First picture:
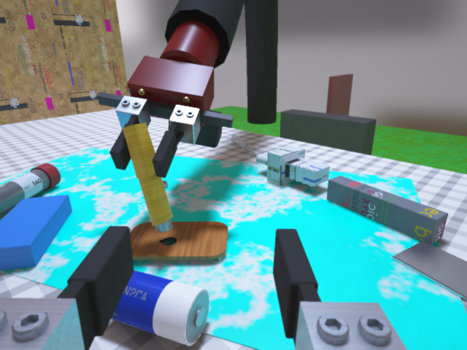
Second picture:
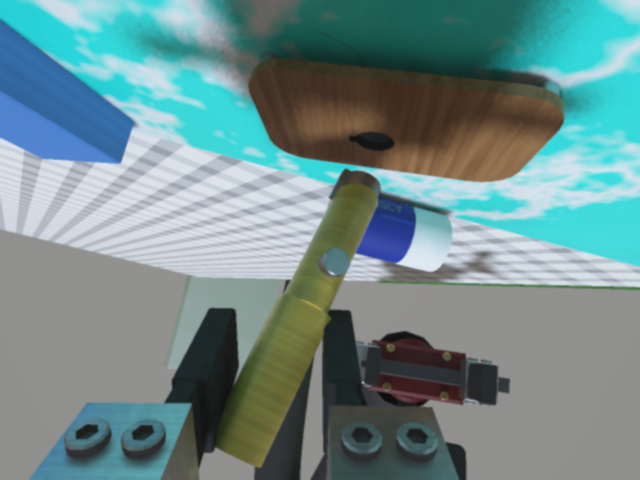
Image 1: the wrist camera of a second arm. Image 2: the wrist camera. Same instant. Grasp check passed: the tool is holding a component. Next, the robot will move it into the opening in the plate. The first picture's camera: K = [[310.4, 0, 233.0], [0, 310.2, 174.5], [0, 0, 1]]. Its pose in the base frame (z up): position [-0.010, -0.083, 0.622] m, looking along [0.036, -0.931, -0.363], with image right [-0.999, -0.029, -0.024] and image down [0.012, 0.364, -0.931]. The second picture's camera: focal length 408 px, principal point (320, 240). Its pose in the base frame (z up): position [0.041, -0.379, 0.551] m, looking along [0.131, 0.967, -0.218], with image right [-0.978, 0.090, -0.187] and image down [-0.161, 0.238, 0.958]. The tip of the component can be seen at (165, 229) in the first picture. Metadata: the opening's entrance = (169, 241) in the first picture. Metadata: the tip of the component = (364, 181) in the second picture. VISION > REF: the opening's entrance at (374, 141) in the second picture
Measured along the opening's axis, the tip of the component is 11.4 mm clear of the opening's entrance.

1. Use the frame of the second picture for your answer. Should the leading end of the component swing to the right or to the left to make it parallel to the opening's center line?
Left

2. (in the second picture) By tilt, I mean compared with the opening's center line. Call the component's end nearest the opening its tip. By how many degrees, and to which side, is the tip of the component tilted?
13.6° to the right

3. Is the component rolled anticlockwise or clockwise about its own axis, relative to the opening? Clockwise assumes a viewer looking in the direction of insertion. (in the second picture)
Clockwise

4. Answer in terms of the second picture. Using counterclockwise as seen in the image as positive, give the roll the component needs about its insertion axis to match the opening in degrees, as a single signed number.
20.5

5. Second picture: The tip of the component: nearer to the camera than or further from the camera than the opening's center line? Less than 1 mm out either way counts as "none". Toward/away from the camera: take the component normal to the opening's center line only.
Further

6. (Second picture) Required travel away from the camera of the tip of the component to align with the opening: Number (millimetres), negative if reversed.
-2.3

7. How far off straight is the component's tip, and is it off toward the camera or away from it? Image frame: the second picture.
10.8°, away from the camera
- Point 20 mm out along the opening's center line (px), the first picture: (166, 216)
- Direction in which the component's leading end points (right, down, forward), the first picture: [0.24, 0.96, 0.16]
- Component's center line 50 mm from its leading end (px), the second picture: (284, 346)
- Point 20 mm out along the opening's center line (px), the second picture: (363, 208)
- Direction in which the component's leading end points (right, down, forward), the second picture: [0.42, -0.83, 0.37]
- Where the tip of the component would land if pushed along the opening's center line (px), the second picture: (370, 145)
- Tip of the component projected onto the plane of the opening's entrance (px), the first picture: (167, 243)

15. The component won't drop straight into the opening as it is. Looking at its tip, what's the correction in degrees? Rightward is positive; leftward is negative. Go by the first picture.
-9.4°

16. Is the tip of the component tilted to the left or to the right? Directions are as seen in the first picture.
The tip is tilted to the right.
